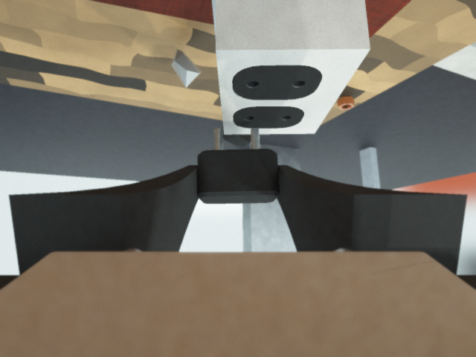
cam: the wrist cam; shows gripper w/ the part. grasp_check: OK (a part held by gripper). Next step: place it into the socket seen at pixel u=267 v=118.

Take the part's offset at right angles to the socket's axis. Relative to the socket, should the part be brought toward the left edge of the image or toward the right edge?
It should be brought toward the right edge.

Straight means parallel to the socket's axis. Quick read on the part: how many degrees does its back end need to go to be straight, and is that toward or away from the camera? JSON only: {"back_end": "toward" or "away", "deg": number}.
{"back_end": "away", "deg": 2.4}

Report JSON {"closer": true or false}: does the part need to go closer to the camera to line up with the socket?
{"closer": true}

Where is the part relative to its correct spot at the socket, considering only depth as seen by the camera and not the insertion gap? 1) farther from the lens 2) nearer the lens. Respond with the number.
1
